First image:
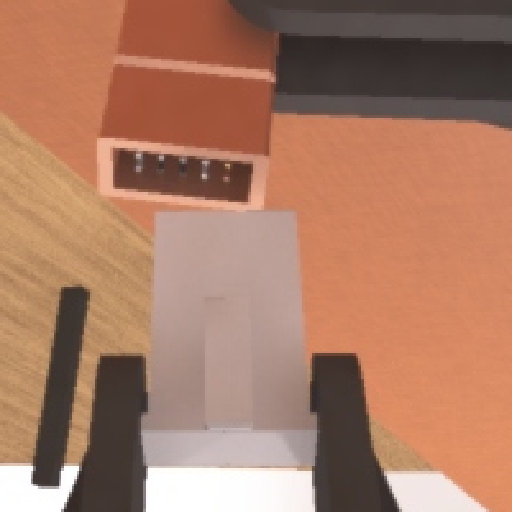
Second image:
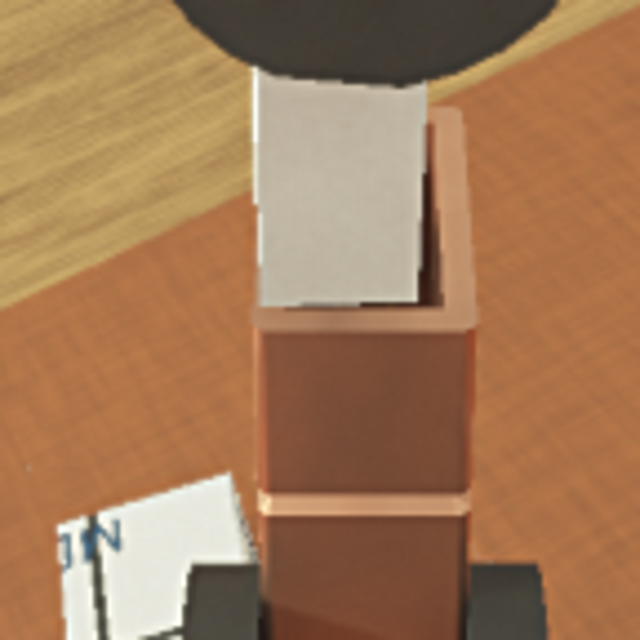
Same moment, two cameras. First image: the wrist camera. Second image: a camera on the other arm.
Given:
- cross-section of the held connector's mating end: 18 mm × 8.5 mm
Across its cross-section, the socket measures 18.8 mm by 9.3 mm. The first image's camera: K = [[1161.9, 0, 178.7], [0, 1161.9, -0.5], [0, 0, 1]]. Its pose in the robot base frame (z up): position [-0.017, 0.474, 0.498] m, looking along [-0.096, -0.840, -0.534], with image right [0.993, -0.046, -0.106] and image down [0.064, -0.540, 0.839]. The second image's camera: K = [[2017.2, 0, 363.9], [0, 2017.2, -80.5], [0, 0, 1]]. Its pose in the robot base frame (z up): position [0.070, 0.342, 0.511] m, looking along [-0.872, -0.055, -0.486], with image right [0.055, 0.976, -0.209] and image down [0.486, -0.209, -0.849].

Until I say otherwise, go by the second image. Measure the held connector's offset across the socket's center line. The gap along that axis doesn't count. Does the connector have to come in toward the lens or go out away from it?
out
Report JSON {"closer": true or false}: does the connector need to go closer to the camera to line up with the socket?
{"closer": false}
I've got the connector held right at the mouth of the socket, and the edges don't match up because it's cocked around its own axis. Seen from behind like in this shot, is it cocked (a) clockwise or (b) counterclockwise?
b
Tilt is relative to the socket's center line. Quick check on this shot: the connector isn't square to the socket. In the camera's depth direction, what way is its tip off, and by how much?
Away from the camera, 6°
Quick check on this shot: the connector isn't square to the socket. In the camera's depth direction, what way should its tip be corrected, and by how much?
Toward the camera, 6°
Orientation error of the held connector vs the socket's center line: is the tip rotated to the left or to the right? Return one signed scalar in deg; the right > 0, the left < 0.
-1
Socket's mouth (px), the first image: [181, 176]
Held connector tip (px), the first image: [225, 228]
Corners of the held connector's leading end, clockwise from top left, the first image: [155, 210], [295, 208], [293, 246], [158, 247]
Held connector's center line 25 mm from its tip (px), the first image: [228, 410]
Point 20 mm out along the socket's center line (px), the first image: [163, 309]
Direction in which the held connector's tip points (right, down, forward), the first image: [0.01, -0.70, 0.71]
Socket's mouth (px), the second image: [364, 209]
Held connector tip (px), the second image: [329, 194]
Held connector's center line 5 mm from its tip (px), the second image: [330, 128]
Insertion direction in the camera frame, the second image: [0.00, 0.87, 0.49]
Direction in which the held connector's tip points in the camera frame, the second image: [-0.02, 0.82, 0.57]
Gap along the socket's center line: 6 mm
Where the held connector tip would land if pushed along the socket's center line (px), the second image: [330, 277]
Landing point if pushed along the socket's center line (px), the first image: [229, 190]
